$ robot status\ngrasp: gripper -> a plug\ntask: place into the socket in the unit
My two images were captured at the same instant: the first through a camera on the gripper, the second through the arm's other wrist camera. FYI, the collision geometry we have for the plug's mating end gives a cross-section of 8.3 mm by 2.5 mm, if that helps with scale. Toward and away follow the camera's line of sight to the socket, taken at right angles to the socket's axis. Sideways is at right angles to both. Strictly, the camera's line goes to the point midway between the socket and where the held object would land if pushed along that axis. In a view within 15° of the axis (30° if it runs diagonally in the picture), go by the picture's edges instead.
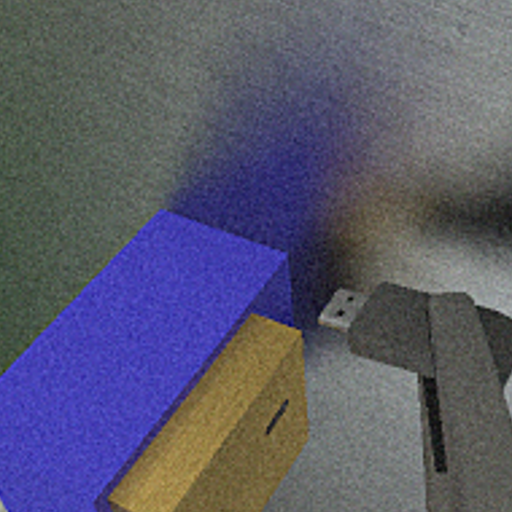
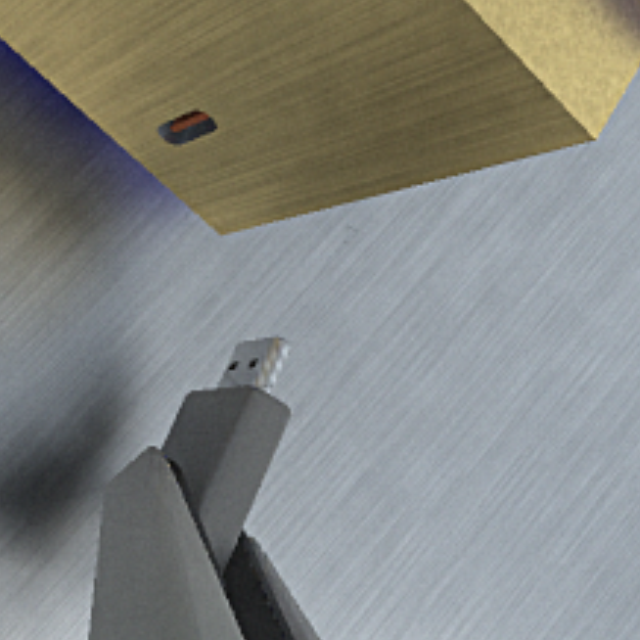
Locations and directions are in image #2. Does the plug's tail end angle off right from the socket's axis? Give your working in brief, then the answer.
Tip at (264, 343)
10 mm back along its center line: (227, 425)
If it were straight, that would be at (216, 418)
The difference has a component of 12.7 px right
At about 9.53 px/mm, that's 12.7 / 9.53 = 1.3 mm
Its tail end leans asin(1.3 / 10) = 7° that way, so its tip points left
=> yes

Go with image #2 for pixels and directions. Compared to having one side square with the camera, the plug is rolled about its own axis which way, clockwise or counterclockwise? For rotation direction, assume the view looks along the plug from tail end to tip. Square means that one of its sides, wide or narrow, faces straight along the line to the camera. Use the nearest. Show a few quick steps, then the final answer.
Across its tip, its midline runs from (255, 338) to (272, 349)
Square to the camera, that would run from (253, 339) to (275, 348)
So it's rolled about 30° clockwise
=> clockwise

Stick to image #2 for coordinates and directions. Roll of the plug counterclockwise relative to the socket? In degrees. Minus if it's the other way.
1

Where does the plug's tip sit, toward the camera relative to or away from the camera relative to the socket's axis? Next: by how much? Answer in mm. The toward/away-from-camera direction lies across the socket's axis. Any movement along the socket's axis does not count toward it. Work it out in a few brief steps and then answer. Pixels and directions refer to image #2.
Image #2: tip at (264, 343), socket at (186, 128)
Image #1: tip at (329, 306), socket at (276, 417)
Let g be the gap along the axis, d the offset away from image #2's camera, and s the offset to the right in image #2
s ≈ 18.3 mm
In image #2 it looks 14.1 mm out along the axis: 0.88 g + 0.48 d - 0.04 s = 14.1
In image #1 it looks -21.4 mm across the axis (down is positive): -0.99 d - 0.12 s = -21.4
Solving: g = 6.3 mm, d = 19.4 mm
=> away, 19.4 mm

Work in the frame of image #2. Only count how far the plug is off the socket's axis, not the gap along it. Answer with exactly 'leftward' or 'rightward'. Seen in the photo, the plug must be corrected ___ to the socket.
leftward

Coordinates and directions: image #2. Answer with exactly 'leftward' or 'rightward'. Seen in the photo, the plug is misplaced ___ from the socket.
rightward

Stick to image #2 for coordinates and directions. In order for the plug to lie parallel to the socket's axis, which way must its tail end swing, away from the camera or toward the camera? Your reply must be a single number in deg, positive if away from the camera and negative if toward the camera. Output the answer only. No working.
-1

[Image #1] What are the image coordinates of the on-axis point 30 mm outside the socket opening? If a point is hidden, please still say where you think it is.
(424, 475)

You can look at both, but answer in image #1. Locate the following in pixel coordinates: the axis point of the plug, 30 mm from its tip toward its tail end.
(492, 351)

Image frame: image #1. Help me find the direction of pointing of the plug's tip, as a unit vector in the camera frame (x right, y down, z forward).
[-0.85, -0.16, 0.51]

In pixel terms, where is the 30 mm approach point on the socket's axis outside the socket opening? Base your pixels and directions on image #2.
(15, 382)

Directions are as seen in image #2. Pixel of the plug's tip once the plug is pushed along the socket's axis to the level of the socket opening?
(293, 296)

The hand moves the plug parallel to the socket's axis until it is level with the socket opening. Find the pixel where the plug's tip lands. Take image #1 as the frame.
(297, 294)
